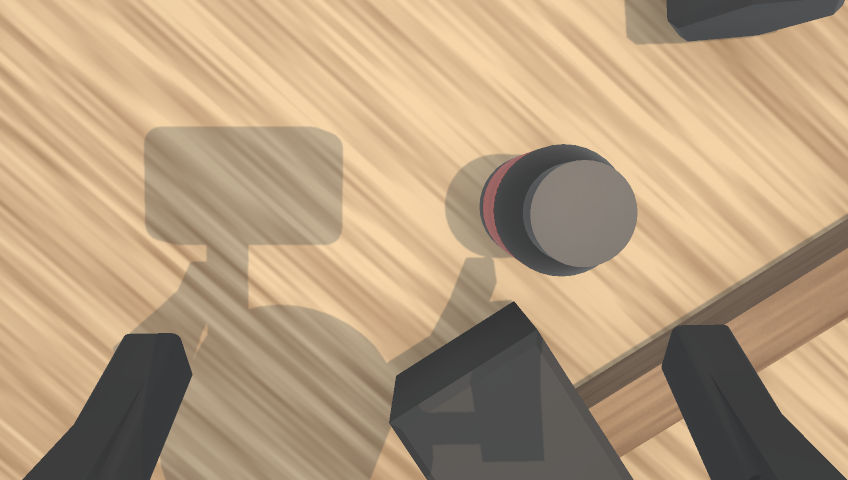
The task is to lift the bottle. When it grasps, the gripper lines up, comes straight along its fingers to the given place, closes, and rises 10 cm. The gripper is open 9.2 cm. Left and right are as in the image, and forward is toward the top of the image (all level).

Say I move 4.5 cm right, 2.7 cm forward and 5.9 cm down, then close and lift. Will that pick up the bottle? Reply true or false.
true

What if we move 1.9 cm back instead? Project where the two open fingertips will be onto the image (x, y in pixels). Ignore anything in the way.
(190, 448) and (662, 441)

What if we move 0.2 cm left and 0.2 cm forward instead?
(176, 344) and (655, 337)

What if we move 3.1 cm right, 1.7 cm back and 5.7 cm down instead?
(374, 359) and (694, 354)

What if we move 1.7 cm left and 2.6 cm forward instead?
(95, 221) and (582, 213)

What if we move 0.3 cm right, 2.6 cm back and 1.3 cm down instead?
(226, 456) and (651, 449)
